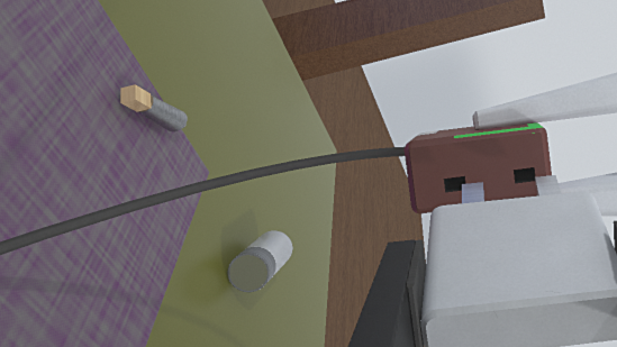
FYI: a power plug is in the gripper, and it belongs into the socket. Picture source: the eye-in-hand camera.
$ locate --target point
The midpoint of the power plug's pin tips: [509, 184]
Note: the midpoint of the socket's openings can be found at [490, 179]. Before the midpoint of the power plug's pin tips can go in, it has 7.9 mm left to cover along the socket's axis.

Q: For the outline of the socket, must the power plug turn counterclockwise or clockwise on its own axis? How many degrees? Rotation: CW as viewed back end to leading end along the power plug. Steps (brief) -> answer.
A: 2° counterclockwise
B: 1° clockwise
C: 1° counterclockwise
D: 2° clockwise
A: Across its leading end, its midline runs from [462, 189] to [555, 180]
Matched to the socket, that would run from [462, 190] to [555, 178]
So it's rolled about 2° clockwise
Answer: A
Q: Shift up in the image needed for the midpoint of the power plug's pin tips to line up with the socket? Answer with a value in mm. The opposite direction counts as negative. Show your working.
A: Leading end at [509, 184], socket at [490, 179]
Gap along the axis ≈ 7.9 mm
Pushed straight in, it lands at [508, 180]
Its miss has a component of 0.7 px down in the image
Scale that way ≈ 3.16 px/mm
Offset = 0.7 / 3.16 = 0.2 mm
Answer: 0.2
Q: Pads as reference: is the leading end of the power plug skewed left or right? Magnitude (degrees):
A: 1° left
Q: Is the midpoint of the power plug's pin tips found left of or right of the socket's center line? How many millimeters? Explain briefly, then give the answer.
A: Leading end at [509, 184], socket at [490, 179]
Gap along the axis ≈ 7.9 mm
Pushed straight in, it lands at [508, 180]
Its miss has a component of 18.4 px right
Scale that way ≈ 3.18 px/mm
Offset = 18.4 / 3.18 = 5.8 mm
Answer: 5.8 mm right
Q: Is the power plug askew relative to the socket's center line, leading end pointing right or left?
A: left
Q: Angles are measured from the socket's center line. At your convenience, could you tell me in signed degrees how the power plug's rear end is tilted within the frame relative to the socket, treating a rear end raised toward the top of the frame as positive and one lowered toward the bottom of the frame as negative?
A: -20°
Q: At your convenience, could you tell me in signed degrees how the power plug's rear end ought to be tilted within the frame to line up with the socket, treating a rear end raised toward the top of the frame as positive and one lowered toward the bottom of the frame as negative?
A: +20°
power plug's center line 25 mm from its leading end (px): [516, 231]
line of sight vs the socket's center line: 9°
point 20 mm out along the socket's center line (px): [490, 191]
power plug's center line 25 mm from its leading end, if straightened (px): [513, 200]
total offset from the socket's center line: 5.8 mm
